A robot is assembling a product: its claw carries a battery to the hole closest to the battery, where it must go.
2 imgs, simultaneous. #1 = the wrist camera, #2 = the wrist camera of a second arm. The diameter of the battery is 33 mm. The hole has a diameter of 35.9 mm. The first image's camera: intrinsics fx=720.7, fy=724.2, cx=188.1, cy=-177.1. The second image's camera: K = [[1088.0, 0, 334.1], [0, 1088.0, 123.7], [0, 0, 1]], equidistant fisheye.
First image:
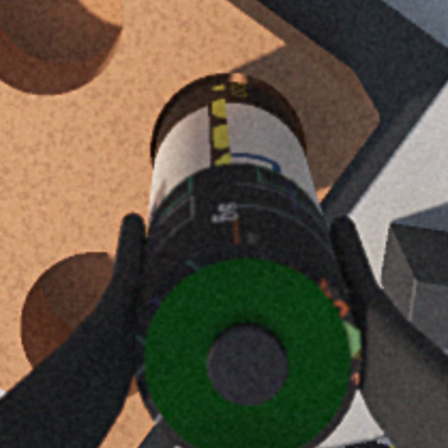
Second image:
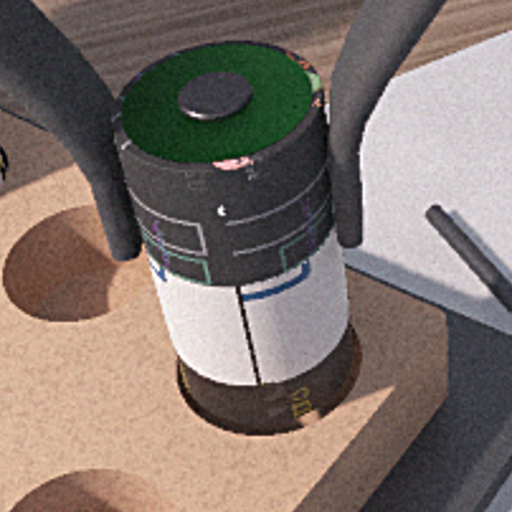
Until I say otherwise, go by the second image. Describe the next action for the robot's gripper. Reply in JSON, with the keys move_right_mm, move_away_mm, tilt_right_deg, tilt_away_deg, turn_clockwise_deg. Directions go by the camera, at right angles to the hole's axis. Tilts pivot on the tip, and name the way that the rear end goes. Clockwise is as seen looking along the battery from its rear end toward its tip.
{"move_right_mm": 0.0, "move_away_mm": 0.0, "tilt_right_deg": 0, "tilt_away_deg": 0, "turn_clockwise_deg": 0}
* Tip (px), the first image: (228, 152)
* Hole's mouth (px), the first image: (228, 150)
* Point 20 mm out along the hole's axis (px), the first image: (232, 198)
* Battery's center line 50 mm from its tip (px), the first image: (242, 306)
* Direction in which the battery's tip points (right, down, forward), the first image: [0.01, -0.03, 1.00]
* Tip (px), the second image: (267, 356)
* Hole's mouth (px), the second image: (268, 360)
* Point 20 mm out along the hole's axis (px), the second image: (253, 289)
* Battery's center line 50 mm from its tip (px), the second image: (226, 154)
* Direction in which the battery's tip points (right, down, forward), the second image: [0.09, 0.78, 0.62]
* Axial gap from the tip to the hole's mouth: 1.2 mm
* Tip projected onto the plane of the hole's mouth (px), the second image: (268, 360)
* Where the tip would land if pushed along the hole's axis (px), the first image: (228, 150)
